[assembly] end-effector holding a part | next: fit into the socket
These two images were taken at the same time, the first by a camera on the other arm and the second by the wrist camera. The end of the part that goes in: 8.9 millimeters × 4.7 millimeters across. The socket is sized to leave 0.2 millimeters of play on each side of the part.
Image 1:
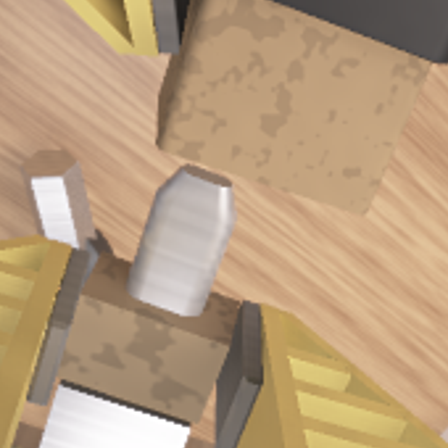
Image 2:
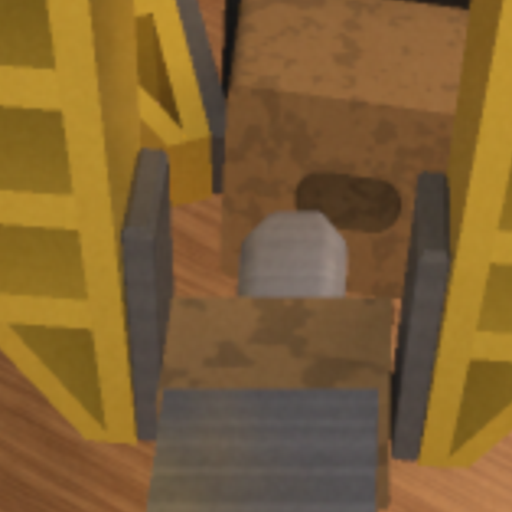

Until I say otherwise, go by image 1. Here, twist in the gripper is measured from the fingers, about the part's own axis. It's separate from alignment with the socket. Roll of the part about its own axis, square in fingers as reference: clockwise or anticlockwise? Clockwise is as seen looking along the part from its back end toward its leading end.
Anticlockwise
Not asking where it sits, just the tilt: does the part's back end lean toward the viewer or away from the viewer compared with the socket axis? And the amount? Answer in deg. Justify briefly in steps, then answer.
Leading end at (207, 175)
30 mm back along its center line: (129, 397)
If it were straight, that would be at (128, 403)
The difference has a component of 5.6 px away from the viewer
At about 4.69 px/mm, that's 5.6 / 4.69 = 1.2 mm
Its back end leans asin(1.2 / 30) = 2° that way, so its leading end points toward the viewer
=> 2 deg away
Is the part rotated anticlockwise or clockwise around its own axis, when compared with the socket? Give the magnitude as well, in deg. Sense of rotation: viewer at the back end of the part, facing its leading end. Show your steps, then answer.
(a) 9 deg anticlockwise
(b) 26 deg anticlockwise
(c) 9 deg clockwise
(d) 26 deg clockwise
Across its leading end, its midline runs from (182, 166) to (232, 185)
Matched to the socket, that would run from (181, 167) to (232, 183)
So it's rolled about 9° anticlockwise
=> a
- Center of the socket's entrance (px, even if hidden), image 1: (259, 152)
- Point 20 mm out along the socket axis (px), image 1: (200, 313)
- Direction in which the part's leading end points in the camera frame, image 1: [0.38, -0.78, -0.49]
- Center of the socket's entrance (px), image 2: (347, 202)
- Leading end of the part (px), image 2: (296, 226)
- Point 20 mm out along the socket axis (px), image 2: (340, 356)
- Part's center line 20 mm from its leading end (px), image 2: (282, 395)
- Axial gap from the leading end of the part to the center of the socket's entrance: 4.2 mm
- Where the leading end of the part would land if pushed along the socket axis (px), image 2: (298, 197)
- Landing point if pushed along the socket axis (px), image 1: (220, 139)
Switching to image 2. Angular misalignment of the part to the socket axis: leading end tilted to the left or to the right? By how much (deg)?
0 deg
